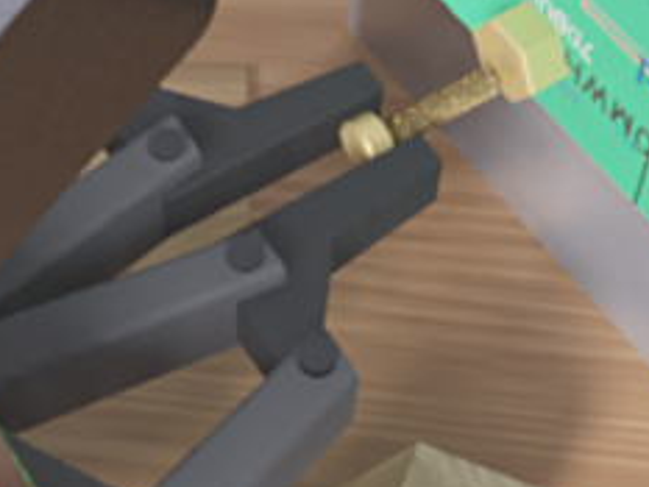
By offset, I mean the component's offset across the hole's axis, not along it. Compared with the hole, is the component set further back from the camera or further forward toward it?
Further back

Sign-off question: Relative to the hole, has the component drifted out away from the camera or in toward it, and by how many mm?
Out away from the camera, 2.8 mm

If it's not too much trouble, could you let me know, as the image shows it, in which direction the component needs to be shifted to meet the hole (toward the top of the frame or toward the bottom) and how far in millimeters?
Toward the top of the frame, 1.3 mm

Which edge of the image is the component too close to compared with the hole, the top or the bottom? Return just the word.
bottom
